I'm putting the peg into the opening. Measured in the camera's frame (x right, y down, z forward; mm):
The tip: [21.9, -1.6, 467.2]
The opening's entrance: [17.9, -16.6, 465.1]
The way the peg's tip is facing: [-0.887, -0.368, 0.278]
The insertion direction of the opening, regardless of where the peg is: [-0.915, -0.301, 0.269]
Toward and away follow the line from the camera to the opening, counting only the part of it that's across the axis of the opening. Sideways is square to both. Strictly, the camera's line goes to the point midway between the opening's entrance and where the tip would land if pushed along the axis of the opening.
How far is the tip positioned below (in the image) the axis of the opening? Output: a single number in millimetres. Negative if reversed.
+13.1
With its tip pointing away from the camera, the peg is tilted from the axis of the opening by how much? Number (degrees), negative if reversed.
+0.7
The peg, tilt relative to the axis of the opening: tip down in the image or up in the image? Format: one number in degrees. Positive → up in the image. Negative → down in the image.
+4.1
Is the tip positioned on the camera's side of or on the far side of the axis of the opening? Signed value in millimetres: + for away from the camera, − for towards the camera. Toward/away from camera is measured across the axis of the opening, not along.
+3.9
